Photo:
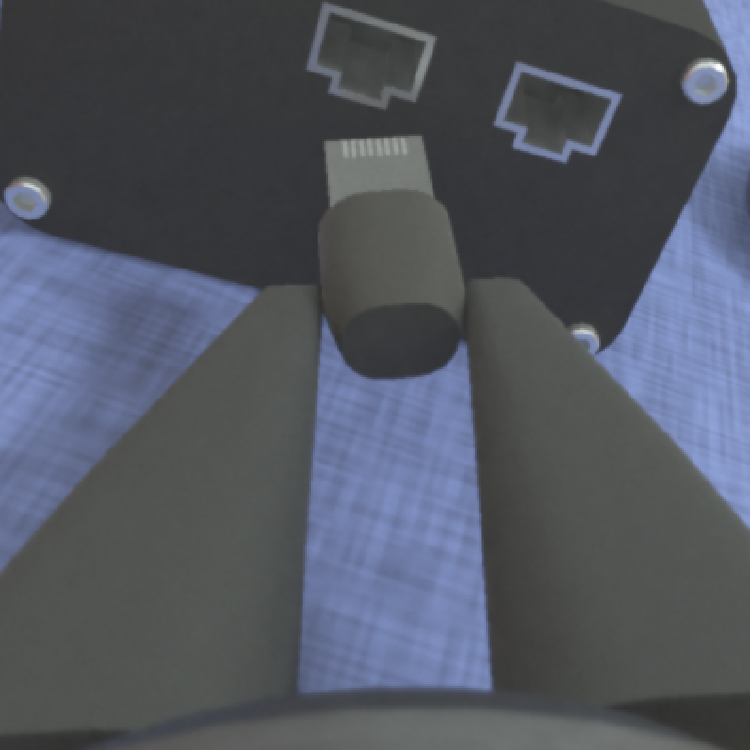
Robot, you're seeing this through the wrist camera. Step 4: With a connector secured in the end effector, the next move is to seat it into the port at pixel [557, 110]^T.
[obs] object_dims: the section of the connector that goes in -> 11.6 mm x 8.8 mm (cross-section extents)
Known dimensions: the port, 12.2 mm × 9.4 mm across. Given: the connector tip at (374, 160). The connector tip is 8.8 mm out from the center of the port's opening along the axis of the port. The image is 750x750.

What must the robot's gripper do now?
Tilt the connector's back end 8° left and 4° to the near side, pivoting on its tip. Twist it 18° clockwise, as seen from its back end. Move the connector 22.8 mm right and 2.7 mm to the near side. Then push it straight in.
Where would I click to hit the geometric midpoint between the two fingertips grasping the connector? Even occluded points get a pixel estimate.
(393, 296)
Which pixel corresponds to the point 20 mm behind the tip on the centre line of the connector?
(388, 260)
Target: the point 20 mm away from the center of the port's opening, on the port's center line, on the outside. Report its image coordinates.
(568, 188)
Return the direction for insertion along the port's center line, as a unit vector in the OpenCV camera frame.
[-0.02, -0.60, 0.80]
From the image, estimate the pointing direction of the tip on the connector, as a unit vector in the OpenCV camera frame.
[-0.16, -0.65, 0.74]
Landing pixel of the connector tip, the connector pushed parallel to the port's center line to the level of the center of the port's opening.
(379, 127)
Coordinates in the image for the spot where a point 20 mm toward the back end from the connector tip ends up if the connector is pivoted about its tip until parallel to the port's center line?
(362, 249)
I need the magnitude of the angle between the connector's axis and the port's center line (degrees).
9
